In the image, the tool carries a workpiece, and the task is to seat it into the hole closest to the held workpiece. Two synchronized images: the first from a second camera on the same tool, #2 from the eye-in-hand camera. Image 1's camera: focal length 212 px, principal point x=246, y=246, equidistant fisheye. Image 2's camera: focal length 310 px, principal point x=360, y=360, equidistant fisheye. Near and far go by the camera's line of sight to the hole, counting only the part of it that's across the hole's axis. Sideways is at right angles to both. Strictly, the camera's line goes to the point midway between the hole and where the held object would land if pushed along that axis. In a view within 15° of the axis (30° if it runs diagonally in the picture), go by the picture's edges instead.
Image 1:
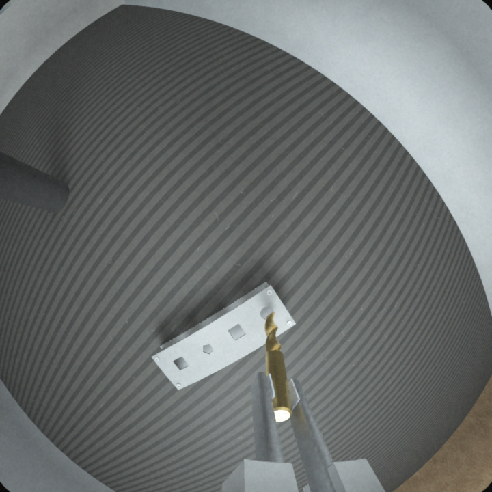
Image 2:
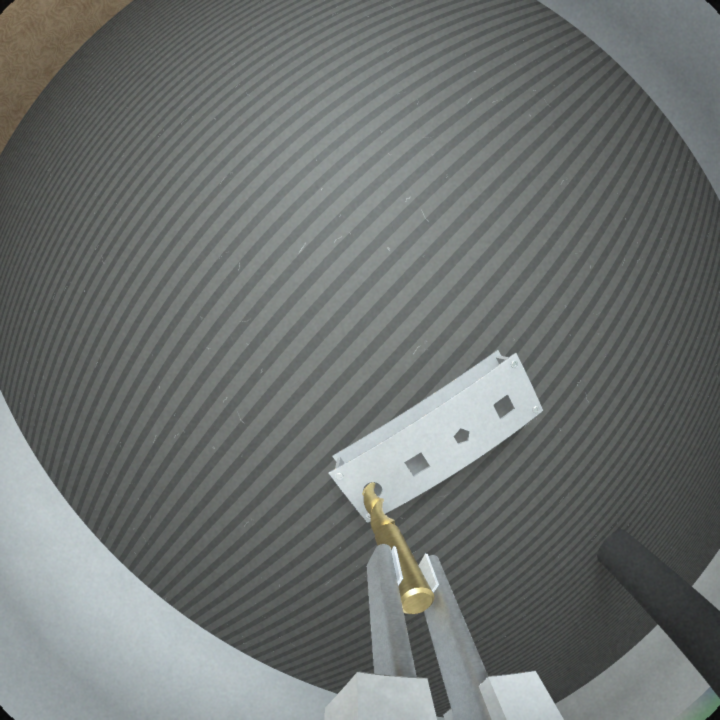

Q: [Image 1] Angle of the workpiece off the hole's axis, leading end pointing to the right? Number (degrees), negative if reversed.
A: 10
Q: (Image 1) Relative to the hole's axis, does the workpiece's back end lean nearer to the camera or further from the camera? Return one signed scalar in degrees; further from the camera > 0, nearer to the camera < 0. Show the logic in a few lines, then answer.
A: Leading end at x=270, y=316
50 mm back along its center line: x=273, y=343
If it were straight, that would be at x=280, y=333
The difference has a component of 4.8 px further from the camera
At about 1.14 px/mm, that's 4.8 / 1.14 = 4.2 mm
Its back end leans asin(4.2 / 50) = 5° that way, so its leading end points nearer to the camera
Answer: 5
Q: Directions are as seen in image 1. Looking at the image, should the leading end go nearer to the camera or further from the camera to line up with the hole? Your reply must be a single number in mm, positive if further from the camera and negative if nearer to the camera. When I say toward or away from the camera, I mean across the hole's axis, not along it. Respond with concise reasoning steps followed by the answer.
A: Image 1: leading end at x=270, y=316, hole at x=267, y=313
Image 2: leading end at x=368, y=489, hole at x=372, y=490
Let g be the gap along the axis, d the offset away from image 1's camera, and s the offset to the right in image 1
s ≈ 1.1 mm
In image 1 it looks 4.8 mm out along the axis: 0.29 g + 0.96 d - 0.01 s = 4.8
In image 2 it looks -1.1 mm out along the axis: 0.49 g - 0.78 d + 0.38 s = -1.1
Solving: g = 3.3 mm, d = 4.0 mm
Answer: -4.0
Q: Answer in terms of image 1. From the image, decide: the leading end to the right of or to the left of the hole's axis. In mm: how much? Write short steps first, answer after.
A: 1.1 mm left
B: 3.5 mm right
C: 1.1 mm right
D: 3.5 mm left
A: Leading end at x=270, y=316, hole at x=267, y=313
Gap along the axis ≈ 3.3 mm
Pushed straight in, it lands at x=269, y=315
Its miss has a component of 1.1 px to the right
Scale that way ≈ 0.99 px/mm
Offset = 1.1 / 0.99 = 1.1 mm
Answer: C
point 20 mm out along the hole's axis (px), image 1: x=270, y=318
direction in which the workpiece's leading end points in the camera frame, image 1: [0.06, -0.11, 0.99]
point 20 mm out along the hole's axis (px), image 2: x=373, y=505
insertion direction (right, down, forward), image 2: [0.01, -0.09, 1.00]
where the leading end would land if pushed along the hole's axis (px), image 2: x=368, y=486
